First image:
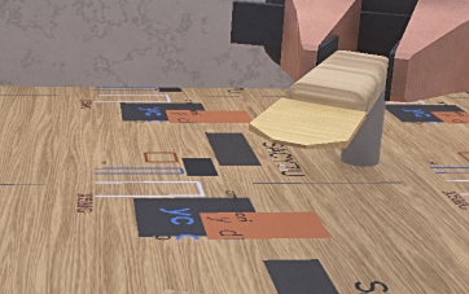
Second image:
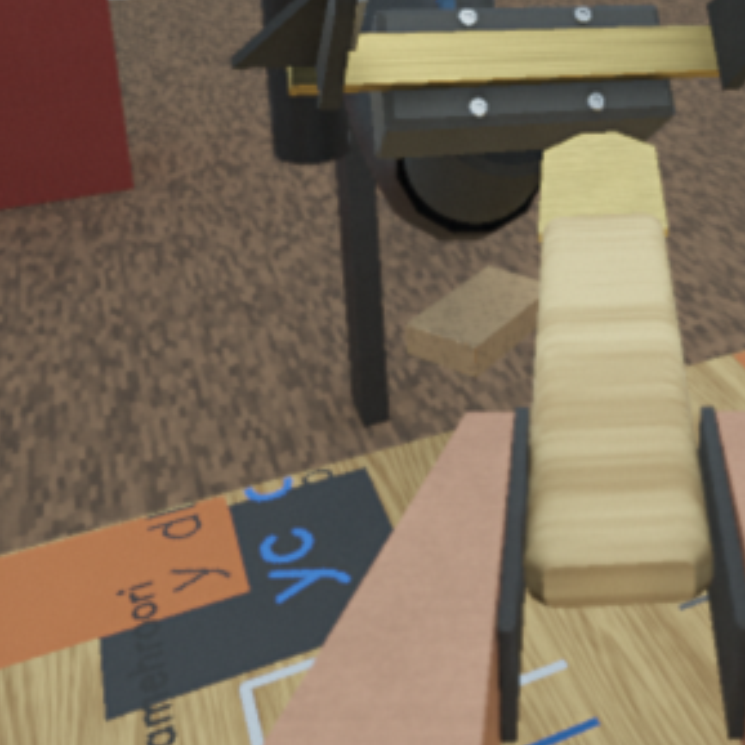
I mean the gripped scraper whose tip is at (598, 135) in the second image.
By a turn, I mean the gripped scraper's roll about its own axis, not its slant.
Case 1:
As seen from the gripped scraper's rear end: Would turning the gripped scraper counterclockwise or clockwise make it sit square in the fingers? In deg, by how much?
Clockwise, 3°
